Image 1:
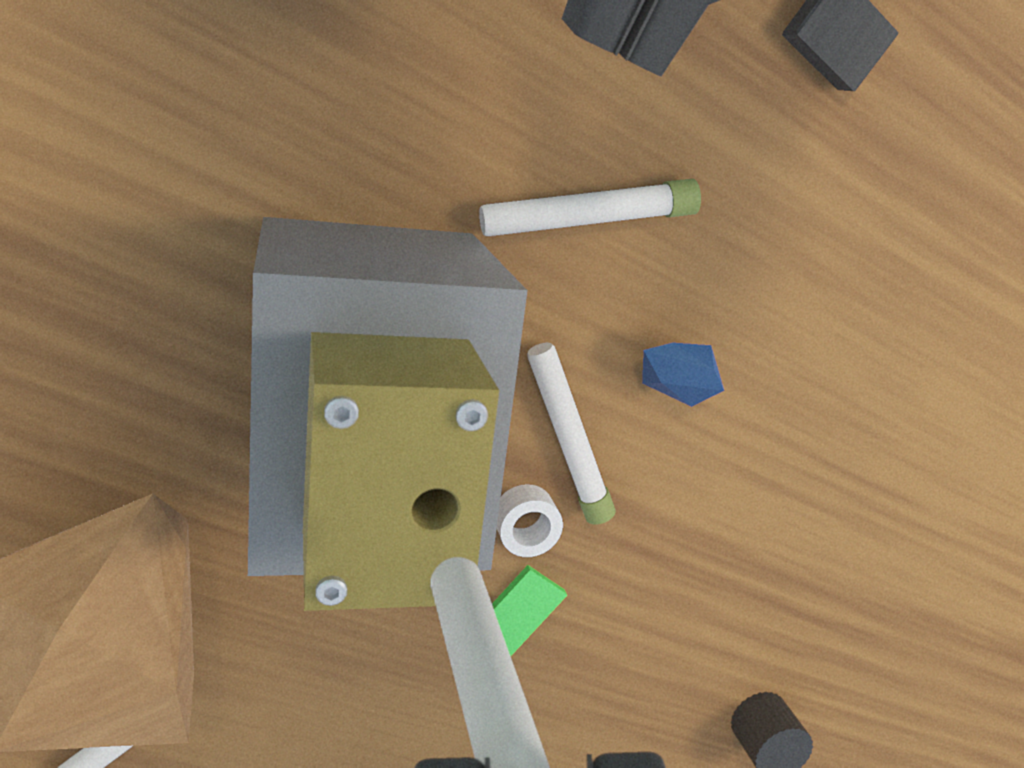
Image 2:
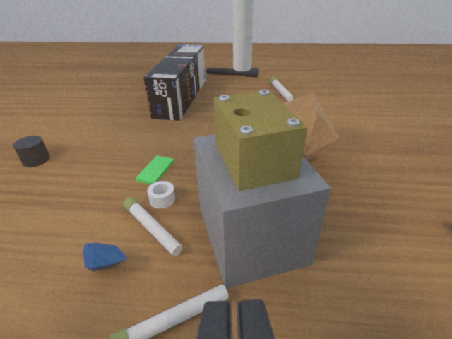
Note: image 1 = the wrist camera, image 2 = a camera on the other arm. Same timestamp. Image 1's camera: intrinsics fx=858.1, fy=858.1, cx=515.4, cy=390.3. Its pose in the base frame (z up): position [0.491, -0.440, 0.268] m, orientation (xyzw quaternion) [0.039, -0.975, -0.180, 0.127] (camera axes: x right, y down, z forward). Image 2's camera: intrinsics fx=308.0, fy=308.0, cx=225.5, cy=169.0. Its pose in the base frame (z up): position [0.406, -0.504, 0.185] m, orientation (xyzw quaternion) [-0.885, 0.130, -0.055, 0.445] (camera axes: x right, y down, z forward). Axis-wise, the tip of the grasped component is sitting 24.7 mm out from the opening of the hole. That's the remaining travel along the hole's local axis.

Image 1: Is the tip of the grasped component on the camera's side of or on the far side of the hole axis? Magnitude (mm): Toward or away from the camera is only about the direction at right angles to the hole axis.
far side, 1 mm
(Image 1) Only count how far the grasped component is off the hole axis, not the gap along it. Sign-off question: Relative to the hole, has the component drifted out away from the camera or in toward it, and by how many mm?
Out away from the camera, 1 mm
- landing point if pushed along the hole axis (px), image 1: [435, 513]
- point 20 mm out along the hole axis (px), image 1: [450, 560]
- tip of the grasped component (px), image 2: [242, 68]
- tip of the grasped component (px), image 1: [455, 576]
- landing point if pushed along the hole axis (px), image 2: [241, 111]
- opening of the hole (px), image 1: [435, 510]
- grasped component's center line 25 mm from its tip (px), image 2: [243, 16]
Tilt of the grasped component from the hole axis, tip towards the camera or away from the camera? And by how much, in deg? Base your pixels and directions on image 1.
0 deg
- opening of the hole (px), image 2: [242, 111]
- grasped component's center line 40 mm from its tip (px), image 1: [500, 727]
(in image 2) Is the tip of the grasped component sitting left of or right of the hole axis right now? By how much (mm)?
0 mm
